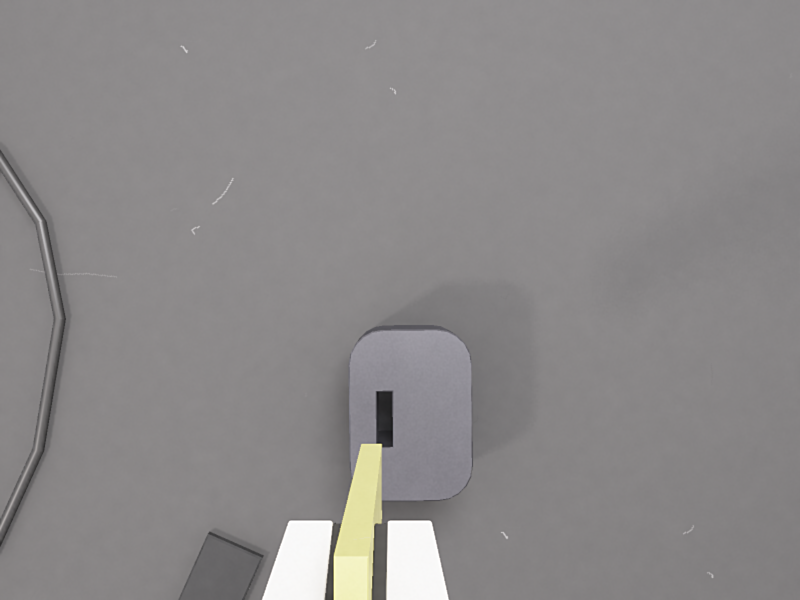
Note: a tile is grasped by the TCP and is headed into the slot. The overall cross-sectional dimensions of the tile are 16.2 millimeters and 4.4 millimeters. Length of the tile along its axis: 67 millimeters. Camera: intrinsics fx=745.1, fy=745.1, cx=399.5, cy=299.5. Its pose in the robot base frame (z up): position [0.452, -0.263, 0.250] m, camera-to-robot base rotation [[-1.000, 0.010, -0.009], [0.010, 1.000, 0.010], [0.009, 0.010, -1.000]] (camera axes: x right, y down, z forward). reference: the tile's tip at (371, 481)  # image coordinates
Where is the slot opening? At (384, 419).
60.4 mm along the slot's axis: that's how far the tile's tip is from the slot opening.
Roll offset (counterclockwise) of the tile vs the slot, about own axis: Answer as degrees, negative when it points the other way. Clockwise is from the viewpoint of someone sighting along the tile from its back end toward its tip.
-1
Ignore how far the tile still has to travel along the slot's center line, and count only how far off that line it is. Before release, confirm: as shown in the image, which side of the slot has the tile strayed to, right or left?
Left
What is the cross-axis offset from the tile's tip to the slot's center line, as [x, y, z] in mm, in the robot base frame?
[-2.2, -3.0, 0.0]
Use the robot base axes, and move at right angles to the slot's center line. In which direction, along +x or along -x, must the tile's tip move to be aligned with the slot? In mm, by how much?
-x, 2.2 mm
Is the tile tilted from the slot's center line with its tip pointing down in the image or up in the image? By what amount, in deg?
0°
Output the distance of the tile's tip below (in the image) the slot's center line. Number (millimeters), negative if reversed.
3.0
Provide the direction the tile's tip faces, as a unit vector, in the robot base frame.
[-0.01, -0.01, -1.00]
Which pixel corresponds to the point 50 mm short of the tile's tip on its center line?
(358, 569)
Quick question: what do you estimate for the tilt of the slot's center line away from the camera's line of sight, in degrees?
10°
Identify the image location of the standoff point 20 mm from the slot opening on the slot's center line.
(383, 432)
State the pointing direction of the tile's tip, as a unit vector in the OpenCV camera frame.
[0.00, -0.02, 1.00]
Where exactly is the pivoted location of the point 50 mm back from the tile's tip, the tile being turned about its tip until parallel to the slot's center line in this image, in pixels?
(361, 567)
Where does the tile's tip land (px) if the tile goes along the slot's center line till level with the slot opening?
(377, 429)
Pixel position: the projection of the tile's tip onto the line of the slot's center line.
(381, 467)
